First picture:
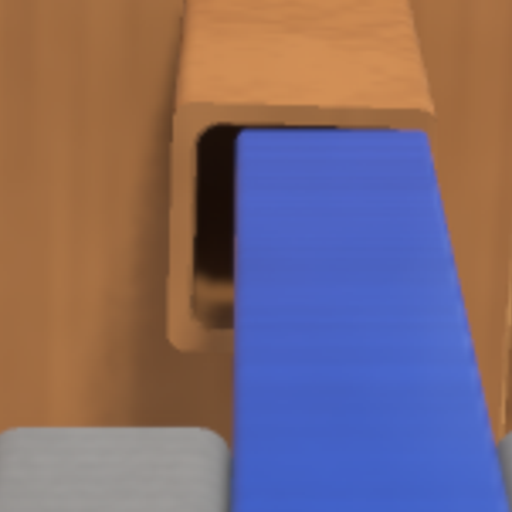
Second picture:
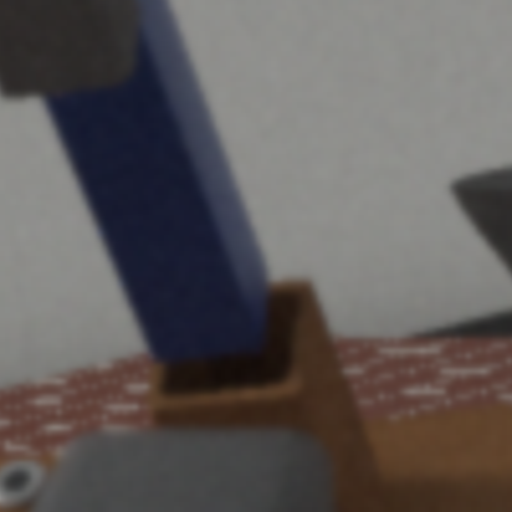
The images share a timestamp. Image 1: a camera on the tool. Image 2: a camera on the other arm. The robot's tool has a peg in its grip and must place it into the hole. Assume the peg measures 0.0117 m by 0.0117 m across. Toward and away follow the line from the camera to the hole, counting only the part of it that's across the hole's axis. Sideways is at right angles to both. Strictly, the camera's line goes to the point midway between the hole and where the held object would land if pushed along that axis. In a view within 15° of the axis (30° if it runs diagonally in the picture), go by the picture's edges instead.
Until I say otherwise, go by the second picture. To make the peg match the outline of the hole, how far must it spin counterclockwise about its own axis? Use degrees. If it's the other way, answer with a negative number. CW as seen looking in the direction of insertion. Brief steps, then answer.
Across its tip, its midline runs from (156, 324) to (267, 309)
Matched to the hole, that would run from (156, 323) to (267, 310)
So it's rolled about 2° counterclockwise
=> -2

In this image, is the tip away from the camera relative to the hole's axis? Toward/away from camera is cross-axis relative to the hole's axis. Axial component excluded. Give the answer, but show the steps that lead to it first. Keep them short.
The second picture: tip at (211, 316), hole at (230, 342)
The first picture: tip at (331, 220), hole at (300, 232)
Let g be the gap along the axis, d the offset away from the second picture's camera, and s the offset to the right in the second picture
s ≈ -0.8 mm
In the second picture it looks 3.2 mm out along the axis: 0.72 g + 0.7 d = 3.2
In the first picture it looks 1.9 mm across the axis (right is positive): 0.96 d + 0.27 s = 1.9
Solving: g = 2.3 mm, d = 2.2 mm
=> yes

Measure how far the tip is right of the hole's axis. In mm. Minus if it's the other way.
-0.8
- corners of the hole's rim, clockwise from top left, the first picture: (197, 125), (413, 132), (402, 335), (191, 328)
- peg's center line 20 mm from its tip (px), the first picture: (341, 331)
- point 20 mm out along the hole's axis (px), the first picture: (307, 343)
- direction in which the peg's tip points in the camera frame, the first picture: [0.00, -0.33, 0.94]
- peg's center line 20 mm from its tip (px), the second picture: (157, 180)
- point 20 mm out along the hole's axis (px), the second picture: (177, 207)
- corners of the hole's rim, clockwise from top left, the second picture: (175, 302), (299, 288), (287, 383), (160, 397)
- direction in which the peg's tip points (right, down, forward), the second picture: [0.15, 0.68, 0.72]
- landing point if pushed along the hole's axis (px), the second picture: (217, 331)
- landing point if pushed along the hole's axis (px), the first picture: (330, 209)
